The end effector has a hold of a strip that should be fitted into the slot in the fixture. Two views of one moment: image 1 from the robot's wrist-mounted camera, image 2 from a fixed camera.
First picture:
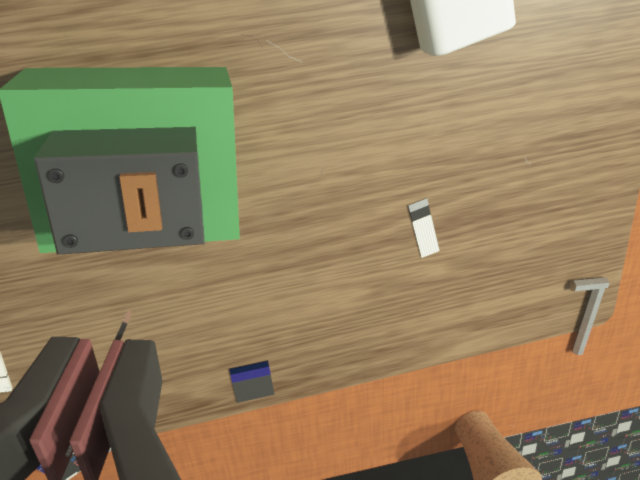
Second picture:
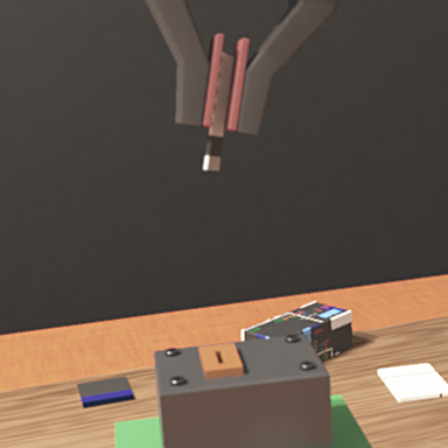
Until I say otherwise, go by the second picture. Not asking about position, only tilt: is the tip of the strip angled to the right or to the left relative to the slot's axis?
Left

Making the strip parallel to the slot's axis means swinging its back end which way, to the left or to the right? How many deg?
12° left

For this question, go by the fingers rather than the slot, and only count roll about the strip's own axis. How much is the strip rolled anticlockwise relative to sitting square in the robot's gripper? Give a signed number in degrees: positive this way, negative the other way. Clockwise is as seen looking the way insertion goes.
-26

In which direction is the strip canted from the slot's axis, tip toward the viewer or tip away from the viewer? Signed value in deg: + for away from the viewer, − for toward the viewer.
-9

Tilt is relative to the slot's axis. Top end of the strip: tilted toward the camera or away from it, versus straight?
Away

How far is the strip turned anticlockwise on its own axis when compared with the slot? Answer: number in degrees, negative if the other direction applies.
-26

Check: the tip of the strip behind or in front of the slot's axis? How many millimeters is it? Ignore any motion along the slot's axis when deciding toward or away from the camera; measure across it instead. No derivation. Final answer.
7.9 mm behind

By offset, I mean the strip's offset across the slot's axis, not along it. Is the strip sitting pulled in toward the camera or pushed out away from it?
Pushed out away from the camera, 7.9 mm.

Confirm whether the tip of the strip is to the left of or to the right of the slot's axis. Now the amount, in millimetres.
0.8 mm right

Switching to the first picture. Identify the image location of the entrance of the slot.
x=141, y=204

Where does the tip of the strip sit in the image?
x=124, y=324

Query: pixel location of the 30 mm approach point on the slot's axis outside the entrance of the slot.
x=134, y=248

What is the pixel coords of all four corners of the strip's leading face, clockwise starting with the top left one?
x=127, y=310, x=132, y=311, x=120, y=337, x=115, y=336

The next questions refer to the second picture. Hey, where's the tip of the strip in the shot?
x=211, y=170

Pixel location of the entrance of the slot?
x=220, y=356

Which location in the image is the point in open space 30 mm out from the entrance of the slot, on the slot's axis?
x=214, y=258

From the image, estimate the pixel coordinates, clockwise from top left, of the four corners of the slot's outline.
x=215, y=350, x=220, y=349, x=225, y=362, x=219, y=363

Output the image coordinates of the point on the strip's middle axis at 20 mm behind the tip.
x=221, y=101

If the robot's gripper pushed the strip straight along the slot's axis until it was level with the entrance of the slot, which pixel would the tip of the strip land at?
x=222, y=346

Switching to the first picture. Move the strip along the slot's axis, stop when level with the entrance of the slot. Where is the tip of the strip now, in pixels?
x=139, y=225
